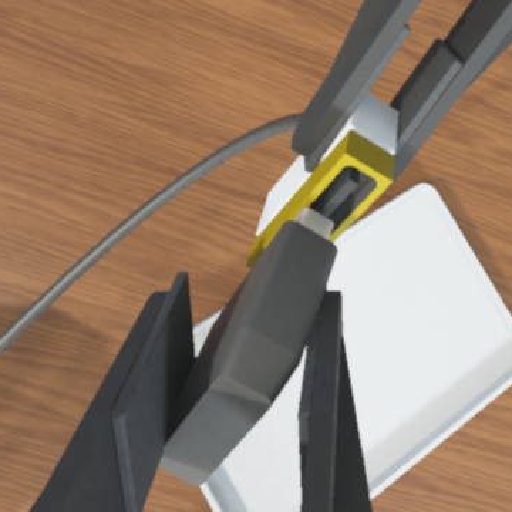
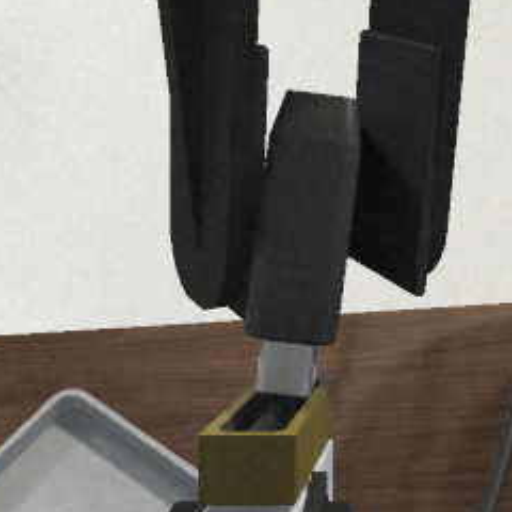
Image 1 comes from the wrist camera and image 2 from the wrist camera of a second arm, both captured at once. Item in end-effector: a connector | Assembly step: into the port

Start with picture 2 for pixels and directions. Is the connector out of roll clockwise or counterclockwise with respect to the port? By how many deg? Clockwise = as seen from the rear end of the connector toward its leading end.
counterclockwise, 5 deg
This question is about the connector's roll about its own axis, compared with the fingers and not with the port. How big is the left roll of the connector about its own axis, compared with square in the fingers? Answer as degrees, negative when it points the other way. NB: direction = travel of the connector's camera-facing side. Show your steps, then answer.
Across its leading end, its midline runs from (266, 372) to (315, 377)
Square in the fingers, that would run from (268, 374) to (312, 375)
So it's rolled about 30° left
Answer: 30
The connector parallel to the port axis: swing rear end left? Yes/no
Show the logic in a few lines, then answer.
Leading end at (290, 375)
30 mm back along its center line: (318, 158)
If it were straight, that would be at (292, 156)
The difference has a component of 26.5 px right
At about 7.29 px/mm, that's 26.5 / 7.29 = 3.6 mm
Its rear end leans asin(3.6 / 30) = 7° that way, so its leading end points left
Answer: yes
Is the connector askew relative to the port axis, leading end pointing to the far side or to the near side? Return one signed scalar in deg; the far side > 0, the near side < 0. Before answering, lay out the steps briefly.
If it were straight, the connector would be seen about 81° from end-on
It's seen about 81° from end-on
Its rear end leans 81 - 81 = 0°
Answer: 0
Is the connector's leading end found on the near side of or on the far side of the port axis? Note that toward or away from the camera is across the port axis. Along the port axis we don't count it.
far side
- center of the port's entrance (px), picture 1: (315, 226)
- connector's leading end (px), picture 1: (282, 264)
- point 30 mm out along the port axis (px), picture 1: (286, 360)
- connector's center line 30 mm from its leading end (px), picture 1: (226, 394)
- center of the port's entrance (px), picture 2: (275, 402)
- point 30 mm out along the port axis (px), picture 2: (277, 163)
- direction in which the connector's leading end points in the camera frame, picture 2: [-0.12, 0.99, -0.06]
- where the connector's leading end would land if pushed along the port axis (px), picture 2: (290, 386)
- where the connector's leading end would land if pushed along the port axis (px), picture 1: (284, 259)
